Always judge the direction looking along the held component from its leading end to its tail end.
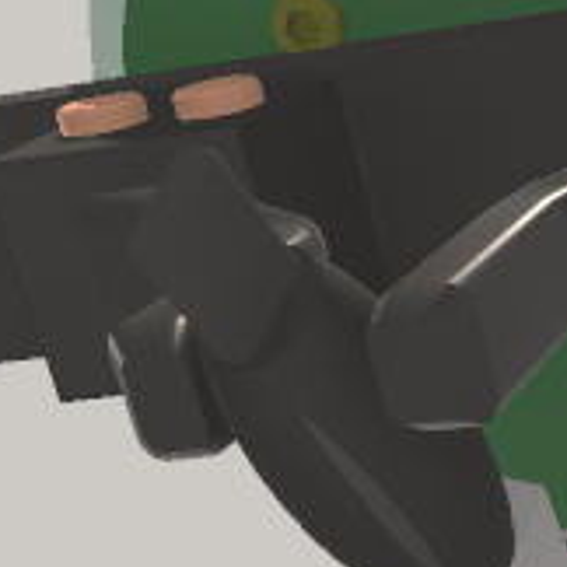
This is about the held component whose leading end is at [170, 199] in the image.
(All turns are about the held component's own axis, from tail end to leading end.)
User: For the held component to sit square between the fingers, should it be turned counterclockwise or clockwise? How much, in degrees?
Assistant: 19° counterclockwise
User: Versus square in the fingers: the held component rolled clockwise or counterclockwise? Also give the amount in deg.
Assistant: 19° clockwise
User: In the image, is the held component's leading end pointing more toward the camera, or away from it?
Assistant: toward
